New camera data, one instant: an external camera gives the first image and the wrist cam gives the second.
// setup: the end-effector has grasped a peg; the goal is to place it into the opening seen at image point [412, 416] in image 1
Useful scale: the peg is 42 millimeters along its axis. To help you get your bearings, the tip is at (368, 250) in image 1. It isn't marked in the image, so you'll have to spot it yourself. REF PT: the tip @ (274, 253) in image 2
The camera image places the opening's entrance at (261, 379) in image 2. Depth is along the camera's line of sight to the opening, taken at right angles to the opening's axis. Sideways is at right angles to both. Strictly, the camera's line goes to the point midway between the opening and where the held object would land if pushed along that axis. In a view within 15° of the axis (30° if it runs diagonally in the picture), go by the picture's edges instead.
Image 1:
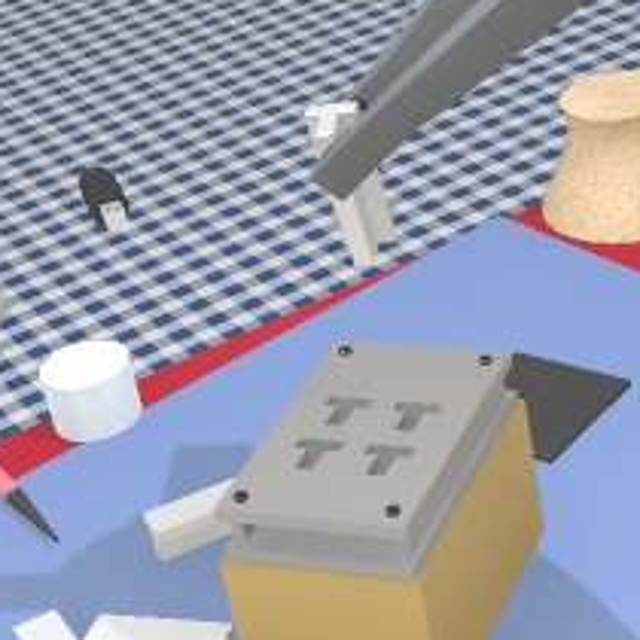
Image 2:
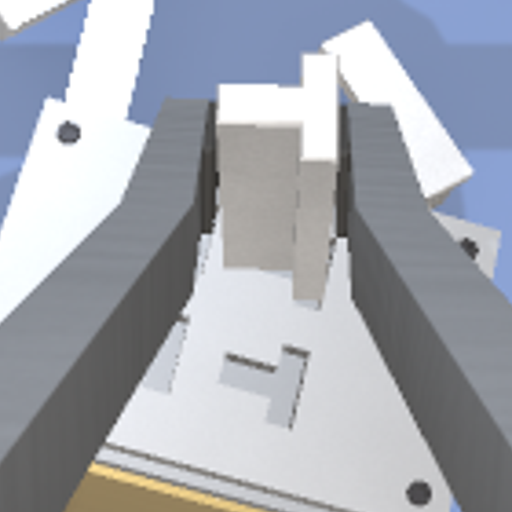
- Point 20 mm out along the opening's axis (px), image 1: (400, 354)
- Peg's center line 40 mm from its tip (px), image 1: (329, 123)
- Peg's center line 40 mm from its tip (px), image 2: (277, 110)
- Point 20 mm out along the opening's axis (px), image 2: (283, 344)
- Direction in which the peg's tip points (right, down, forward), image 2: [-0.02, 0.46, 0.89]
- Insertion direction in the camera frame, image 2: [-0.19, 0.42, 0.89]
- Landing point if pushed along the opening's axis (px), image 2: (213, 369)
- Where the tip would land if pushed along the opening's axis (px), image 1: (404, 433)
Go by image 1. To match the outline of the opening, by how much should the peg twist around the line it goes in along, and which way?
Clockwise, 11.8°.
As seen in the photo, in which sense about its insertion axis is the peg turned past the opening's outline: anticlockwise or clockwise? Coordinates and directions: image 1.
anticlockwise
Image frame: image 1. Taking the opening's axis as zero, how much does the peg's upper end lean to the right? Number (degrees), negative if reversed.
-4.9
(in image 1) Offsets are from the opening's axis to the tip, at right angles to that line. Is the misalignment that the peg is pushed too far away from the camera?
No
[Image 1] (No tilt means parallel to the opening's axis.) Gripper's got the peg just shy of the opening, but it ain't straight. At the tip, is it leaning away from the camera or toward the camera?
Away
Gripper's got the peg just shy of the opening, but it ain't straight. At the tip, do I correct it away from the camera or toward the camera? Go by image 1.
Toward
